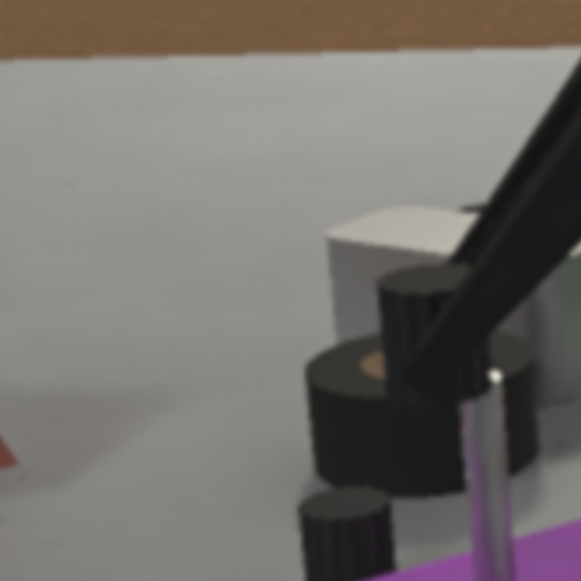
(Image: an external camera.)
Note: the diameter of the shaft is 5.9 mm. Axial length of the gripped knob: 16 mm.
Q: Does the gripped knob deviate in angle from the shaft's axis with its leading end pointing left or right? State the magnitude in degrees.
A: 0 deg

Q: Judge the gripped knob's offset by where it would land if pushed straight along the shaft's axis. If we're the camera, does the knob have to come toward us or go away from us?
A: away from us

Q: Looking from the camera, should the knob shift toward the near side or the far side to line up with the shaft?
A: Far side

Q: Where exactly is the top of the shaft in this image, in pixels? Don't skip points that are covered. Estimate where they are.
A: [479, 377]

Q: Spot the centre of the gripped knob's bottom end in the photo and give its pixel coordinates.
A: [439, 390]

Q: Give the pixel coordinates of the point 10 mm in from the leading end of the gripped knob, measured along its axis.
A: [433, 321]

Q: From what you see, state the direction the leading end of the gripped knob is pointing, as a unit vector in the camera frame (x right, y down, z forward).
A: [0.06, 0.96, 0.28]

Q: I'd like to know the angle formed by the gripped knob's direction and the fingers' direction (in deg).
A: 42

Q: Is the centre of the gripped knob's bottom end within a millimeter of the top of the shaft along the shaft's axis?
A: yes

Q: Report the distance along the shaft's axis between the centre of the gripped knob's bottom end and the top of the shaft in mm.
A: 0 mm

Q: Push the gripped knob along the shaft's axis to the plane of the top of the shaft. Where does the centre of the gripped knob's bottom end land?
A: [439, 391]
